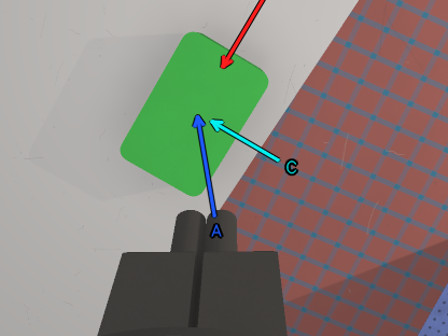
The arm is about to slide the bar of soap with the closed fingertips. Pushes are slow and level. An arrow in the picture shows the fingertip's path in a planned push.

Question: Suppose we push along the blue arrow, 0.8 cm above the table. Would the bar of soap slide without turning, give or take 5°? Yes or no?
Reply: No
